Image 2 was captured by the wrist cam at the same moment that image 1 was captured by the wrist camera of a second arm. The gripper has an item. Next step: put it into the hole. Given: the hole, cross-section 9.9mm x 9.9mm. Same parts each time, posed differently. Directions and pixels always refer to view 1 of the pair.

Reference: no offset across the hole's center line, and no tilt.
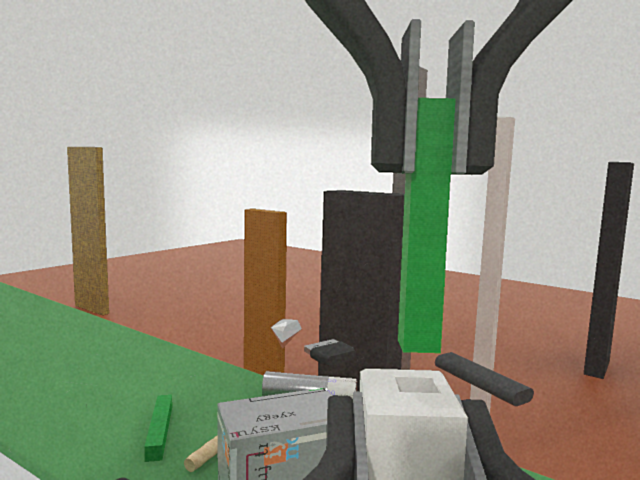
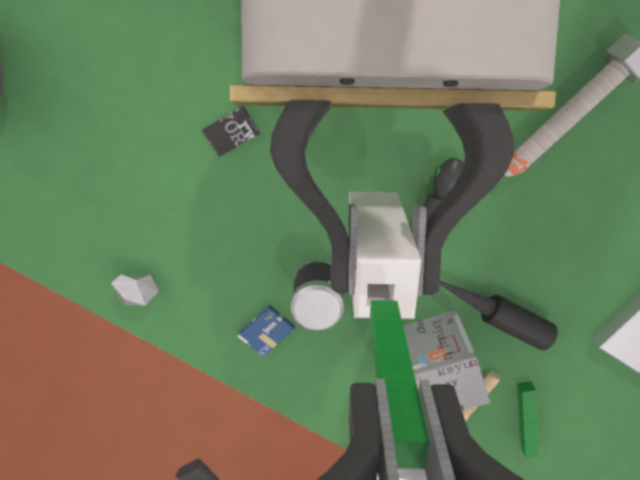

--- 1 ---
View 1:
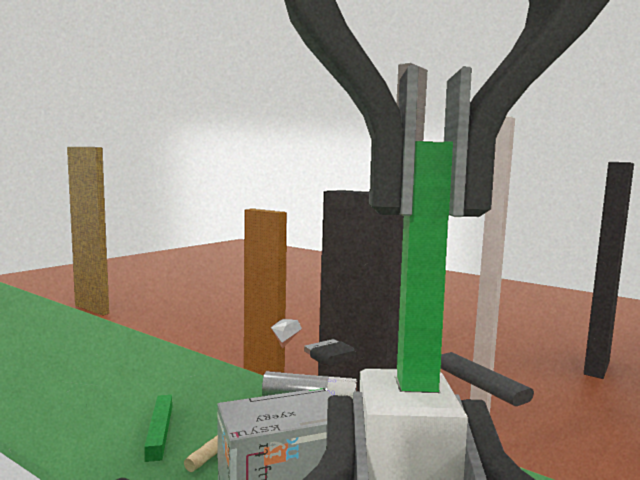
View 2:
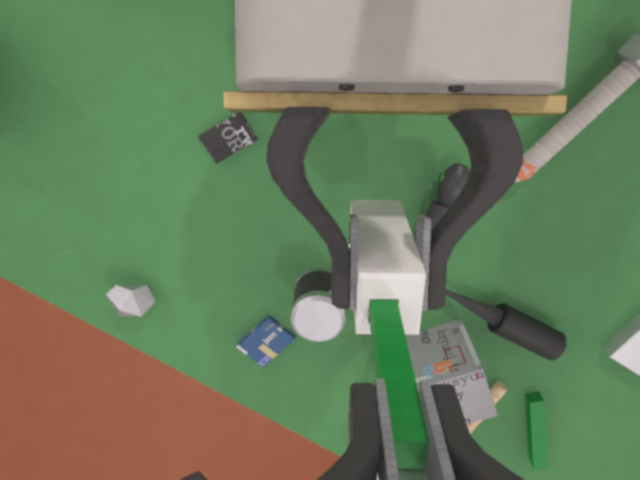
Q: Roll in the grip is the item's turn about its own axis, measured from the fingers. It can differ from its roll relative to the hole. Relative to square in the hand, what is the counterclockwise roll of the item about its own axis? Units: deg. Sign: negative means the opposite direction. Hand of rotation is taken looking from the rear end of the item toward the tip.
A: +0.4
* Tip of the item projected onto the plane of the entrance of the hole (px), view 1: [417, 384]
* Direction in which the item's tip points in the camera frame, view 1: [-0.02, 0.99, 0.12]
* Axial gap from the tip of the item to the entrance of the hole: 0 mm
